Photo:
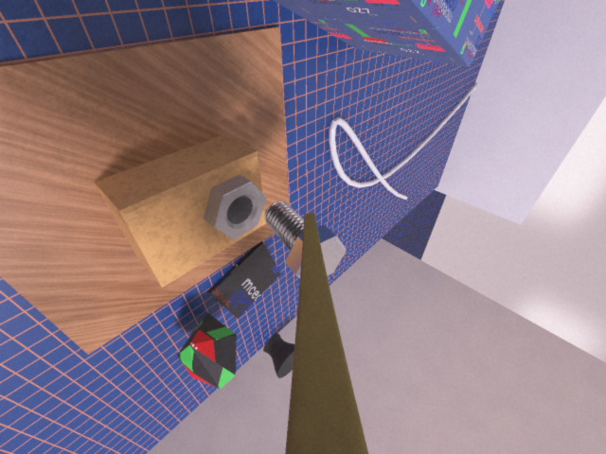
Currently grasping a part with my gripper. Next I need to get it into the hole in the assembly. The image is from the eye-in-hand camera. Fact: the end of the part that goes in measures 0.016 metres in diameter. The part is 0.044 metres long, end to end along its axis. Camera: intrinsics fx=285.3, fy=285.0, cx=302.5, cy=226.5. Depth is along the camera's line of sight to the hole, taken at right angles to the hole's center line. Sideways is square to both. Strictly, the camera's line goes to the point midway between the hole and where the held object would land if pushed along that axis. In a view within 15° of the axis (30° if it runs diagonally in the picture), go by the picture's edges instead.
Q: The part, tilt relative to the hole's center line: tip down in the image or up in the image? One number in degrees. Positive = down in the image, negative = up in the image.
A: -10

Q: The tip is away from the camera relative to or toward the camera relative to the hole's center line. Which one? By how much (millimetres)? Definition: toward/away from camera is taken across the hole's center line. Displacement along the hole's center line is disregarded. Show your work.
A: Tip at x=276, y=212, hole at x=242, y=212
Gap along the axis ≈ 12.9 mm
Pushed straight in, it lands at x=261, y=203
Its miss has a component of 10.7 px away from the camera
Scale that way ≈ 1.21 px/mm
Offset = 10.7 / 1.21 = 8.8 mm
Answer: away, 8.8 mm

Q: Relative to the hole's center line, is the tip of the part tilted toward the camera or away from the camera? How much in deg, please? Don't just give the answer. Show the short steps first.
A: If it were straight, the part would be seen about 52° from end-on
It's seen about 46° from end-on
Its tail end leans 52 - 46 = 6° toward the camera, so its tip points away from the camera
Answer: away, 6°
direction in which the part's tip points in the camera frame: [-0.55, -0.55, 0.63]
